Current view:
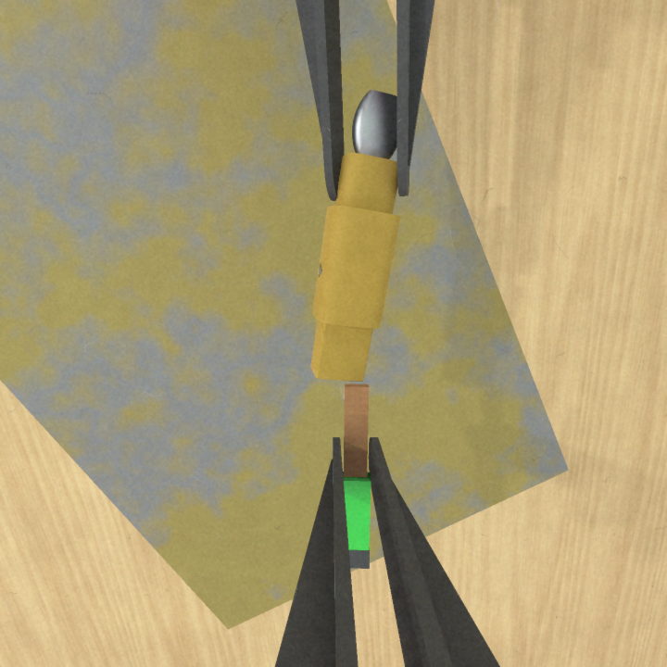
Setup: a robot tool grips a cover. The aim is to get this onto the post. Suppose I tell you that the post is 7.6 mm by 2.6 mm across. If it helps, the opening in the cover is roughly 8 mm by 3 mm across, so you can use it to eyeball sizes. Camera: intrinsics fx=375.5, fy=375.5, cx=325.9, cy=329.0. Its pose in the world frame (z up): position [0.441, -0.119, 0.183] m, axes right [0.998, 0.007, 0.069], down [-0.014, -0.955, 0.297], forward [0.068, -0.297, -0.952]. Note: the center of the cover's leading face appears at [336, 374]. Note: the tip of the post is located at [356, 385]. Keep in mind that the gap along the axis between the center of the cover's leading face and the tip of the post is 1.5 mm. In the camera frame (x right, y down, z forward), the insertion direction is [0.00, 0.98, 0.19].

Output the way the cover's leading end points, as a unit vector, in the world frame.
[-0.15, -0.99, 0.05]
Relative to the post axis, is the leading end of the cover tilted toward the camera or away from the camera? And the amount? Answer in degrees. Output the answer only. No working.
away, 2 degrees
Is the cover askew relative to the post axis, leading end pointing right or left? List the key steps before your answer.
Leading end at [336, 374]
50 mm back along its center line: [362, 219]
If it were straight, that would be at [337, 217]
The difference has a component of 25.0 px right
At about 3.3 px/mm, that's 25.0 / 3.3 = 7.6 mm
Its tail end leans asin(7.6 / 50) = 9° that way, so its leading end points left
Answer: left
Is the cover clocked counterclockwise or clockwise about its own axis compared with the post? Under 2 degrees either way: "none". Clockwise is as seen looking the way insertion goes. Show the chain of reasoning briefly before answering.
Across its leading end, its midline runs from [312, 372] to [359, 375]
Matched to the post, that would run from [312, 370] to [360, 378]
So it's rolled about 14° counterclockwise
Answer: counterclockwise
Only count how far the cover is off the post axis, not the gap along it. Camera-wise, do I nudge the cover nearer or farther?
nearer
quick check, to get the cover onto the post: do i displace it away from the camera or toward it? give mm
toward the camera, 6.4 mm
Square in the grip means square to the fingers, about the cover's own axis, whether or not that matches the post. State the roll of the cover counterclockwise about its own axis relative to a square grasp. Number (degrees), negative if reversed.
28
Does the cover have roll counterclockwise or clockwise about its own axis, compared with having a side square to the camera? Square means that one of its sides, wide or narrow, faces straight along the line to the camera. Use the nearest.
counterclockwise
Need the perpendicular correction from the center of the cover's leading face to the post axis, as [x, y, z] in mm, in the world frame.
[5.7, 0.8, 7.1]
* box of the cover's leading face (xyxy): [310, 366, 364, 382]
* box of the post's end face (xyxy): [344, 383, 369, 387]
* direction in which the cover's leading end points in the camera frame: [-0.15, 0.96, 0.24]
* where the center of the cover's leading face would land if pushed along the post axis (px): [336, 378]
